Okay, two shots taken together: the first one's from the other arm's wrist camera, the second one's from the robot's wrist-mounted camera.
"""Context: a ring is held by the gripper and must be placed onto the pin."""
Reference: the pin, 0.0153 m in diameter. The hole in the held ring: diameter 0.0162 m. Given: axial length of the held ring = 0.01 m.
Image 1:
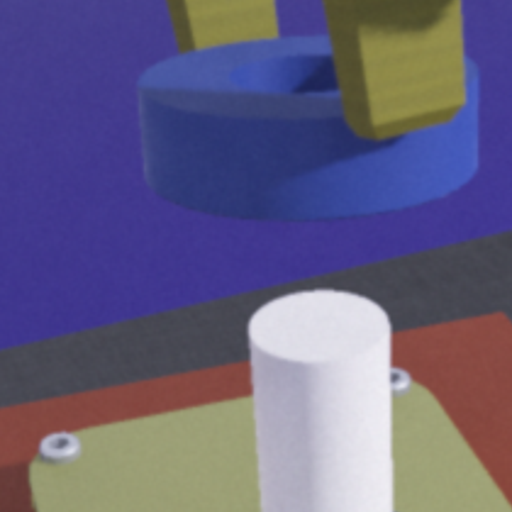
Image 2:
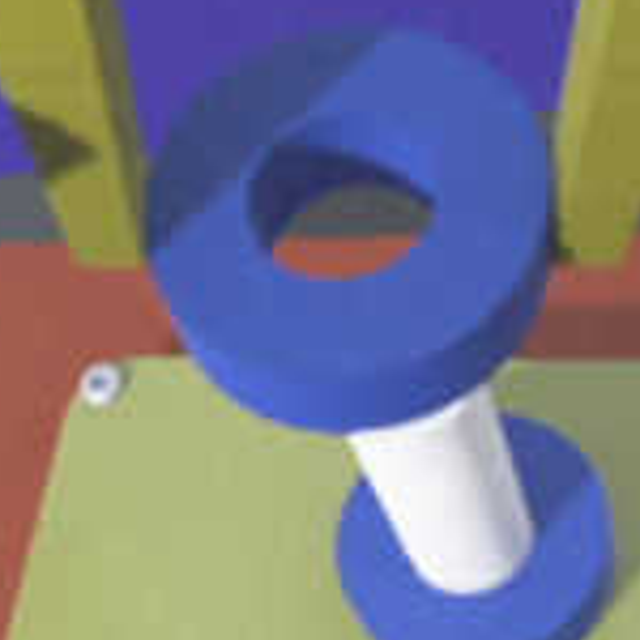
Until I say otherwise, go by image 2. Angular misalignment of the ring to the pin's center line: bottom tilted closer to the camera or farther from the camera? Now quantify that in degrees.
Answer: 5° farther
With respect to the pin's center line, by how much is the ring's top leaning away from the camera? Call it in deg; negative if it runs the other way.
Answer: -5
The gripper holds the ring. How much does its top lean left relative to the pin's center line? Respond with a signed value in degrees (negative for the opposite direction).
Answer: -5
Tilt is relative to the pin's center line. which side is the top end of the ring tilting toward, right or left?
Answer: right
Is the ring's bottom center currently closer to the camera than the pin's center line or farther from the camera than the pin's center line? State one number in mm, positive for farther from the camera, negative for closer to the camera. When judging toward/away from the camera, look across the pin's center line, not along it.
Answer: -0.1
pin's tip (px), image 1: (318, 325)
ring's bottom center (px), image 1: (311, 167)
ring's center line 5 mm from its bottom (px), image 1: (309, 120)
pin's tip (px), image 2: (402, 373)
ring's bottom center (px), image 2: (357, 262)
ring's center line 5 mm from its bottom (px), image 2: (349, 230)
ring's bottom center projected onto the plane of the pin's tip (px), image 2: (404, 373)
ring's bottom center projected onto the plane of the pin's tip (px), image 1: (318, 324)
